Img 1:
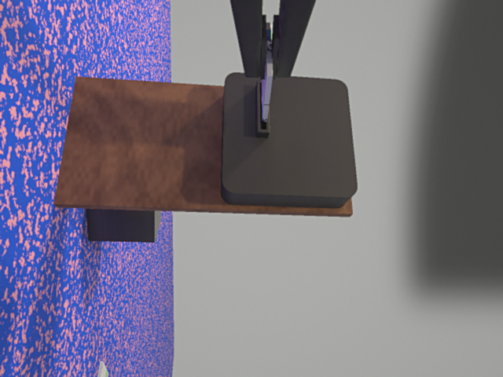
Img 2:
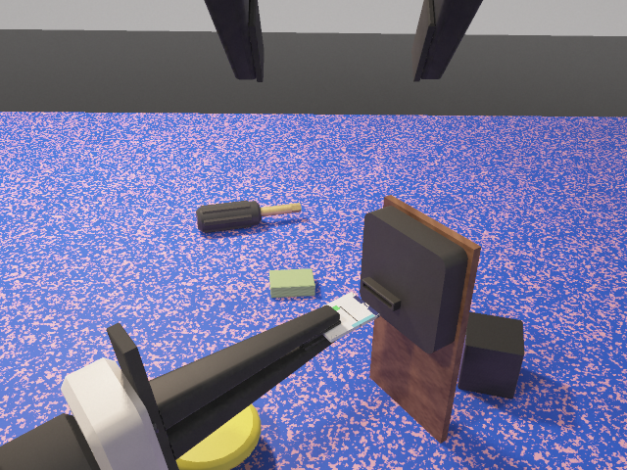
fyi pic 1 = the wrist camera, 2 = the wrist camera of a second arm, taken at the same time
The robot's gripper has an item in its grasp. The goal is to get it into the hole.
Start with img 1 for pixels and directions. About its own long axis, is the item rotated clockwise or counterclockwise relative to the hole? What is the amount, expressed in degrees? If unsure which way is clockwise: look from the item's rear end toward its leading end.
0°

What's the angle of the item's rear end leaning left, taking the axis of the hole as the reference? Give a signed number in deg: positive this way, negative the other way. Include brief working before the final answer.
Leading end at [264, 97]
30 mm back along its center line: [268, 51]
If it were straight, that would be at [275, 51]
The difference has a component of 7.0 px left
At about 2.71 px/mm, that's 7.0 / 2.71 = 2.6 mm
Its rear end leans asin(2.6 / 30) = 5° that way, so its leading end points right
Answer: +5

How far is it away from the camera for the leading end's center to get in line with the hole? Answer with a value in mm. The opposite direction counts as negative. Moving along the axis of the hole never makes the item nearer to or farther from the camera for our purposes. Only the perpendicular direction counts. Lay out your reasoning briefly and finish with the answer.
Img 1: leading end at [264, 97], hole at [263, 105]
Img 2: leading end at [365, 303], hole at [376, 295]
Let g be the gap along the axis, d the offset away from img 1's camera, and s the offset to the right in img 1
s ≈ -0.5 mm
In img 1 it looks 3.5 mm out along the axis: 0.55 g + 0.84 d = 3.5
In img 2 it looks 7.5 mm out along the axis: 0.84 g + 0.29 d - 0.46 s = 7.5
Solving: g = 9.3 mm, d = -1.9 mm
Answer: +1.9
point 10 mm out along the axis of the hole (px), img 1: [266, 93]
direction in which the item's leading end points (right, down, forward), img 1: [-0.03, 0.37, 0.93]
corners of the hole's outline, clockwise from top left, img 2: [363, 282], [391, 304], [391, 308], [362, 286]
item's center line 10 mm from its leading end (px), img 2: [351, 311]
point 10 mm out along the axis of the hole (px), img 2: [362, 301]
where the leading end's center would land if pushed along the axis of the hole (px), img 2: [378, 298]
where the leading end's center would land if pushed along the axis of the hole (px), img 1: [261, 108]

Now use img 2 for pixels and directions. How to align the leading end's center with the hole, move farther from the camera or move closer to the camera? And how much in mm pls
0.6 mm farther
